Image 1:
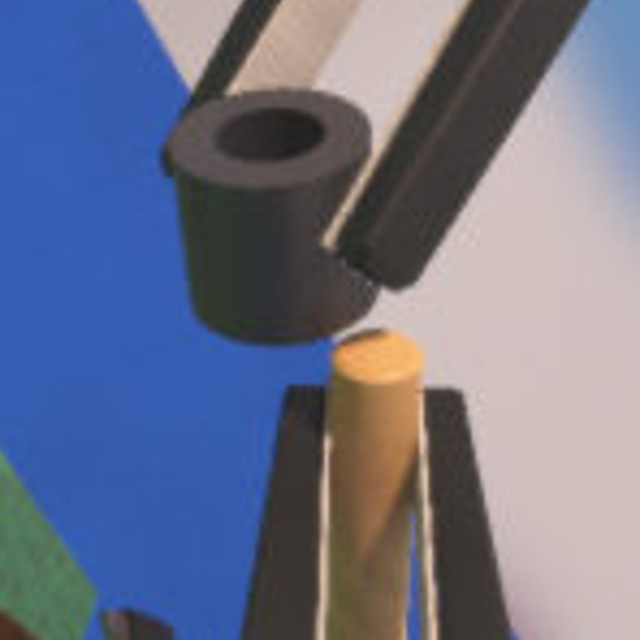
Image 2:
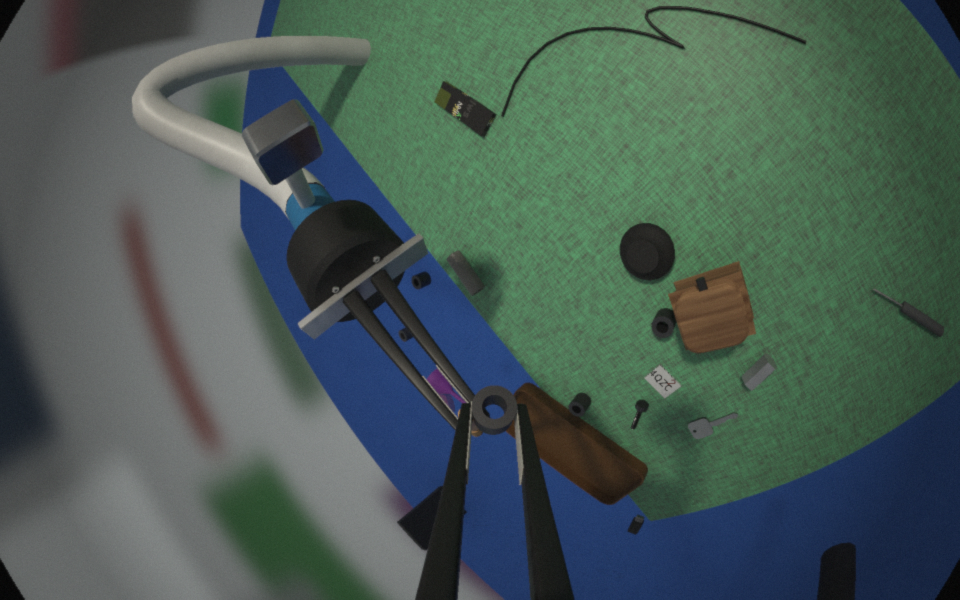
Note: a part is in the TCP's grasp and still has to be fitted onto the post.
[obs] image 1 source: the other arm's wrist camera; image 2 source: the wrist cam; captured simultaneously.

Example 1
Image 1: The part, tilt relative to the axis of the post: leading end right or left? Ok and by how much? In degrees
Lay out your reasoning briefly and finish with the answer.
Leading end at (284, 291)
10 mm back along its center line: (277, 213)
If it were straight, that would be at (285, 211)
The difference has a component of 7.5 px left
At about 9.52 px/mm, that's 7.5 / 9.52 = 0.8 mm
Its back end leans asin(0.8 / 10) = 5° that way, so its leading end points right
So: Right, 5 degrees

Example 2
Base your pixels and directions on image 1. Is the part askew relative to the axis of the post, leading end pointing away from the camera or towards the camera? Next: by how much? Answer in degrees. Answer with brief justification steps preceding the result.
If it were straight, the part would be seen about 58° from end-on
It's seen about 55° from end-on
Its back end leans 58 - 55 = 3° towards the camera, so its leading end points away from the camera
So: Away, 3 degrees

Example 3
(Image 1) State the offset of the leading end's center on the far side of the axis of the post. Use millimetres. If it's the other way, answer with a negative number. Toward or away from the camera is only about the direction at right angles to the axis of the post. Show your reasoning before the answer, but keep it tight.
Leading end at (284, 291), post at (377, 351)
Gap along the axis ≈ 1.4 mm
Pushed straight on, it lands at (284, 301)
Its miss has a component of 47.5 px away from the camera
Scale that way ≈ 5.18 px/mm
Offset = 47.5 / 5.18 = 9.2 mm
So: 9.2

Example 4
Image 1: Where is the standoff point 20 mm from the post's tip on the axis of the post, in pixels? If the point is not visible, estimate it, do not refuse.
(383, 181)

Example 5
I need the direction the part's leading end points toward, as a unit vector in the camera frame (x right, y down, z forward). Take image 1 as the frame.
[0.06, 0.92, 0.38]

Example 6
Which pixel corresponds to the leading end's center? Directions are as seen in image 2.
(493, 415)

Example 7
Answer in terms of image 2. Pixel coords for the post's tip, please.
(466, 414)

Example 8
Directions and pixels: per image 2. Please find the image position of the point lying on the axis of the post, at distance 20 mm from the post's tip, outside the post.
(463, 409)

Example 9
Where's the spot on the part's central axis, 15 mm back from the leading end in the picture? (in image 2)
(494, 408)

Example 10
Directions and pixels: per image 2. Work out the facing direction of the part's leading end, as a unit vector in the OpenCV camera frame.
[0.01, 0.52, 0.86]

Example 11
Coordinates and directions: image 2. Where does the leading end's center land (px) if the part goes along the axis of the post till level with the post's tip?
(493, 415)

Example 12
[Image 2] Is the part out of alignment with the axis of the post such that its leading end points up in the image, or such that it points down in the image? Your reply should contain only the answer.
Down
